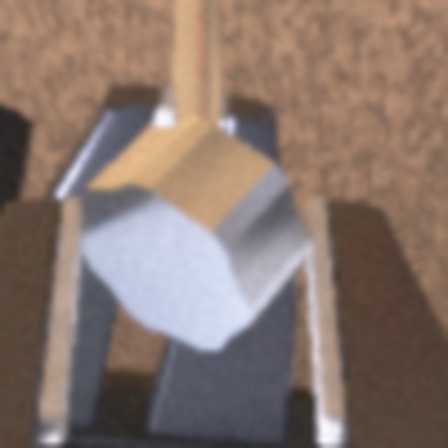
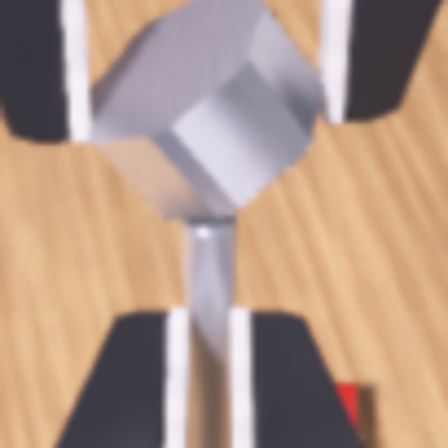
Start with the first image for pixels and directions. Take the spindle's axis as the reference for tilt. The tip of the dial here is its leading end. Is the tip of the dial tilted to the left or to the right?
The tip is tilted to the right.
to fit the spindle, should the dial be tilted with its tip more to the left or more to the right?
left
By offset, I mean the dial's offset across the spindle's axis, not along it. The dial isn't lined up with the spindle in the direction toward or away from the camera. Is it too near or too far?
Too near
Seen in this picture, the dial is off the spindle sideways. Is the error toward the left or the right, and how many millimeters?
Toward the right, 4 mm
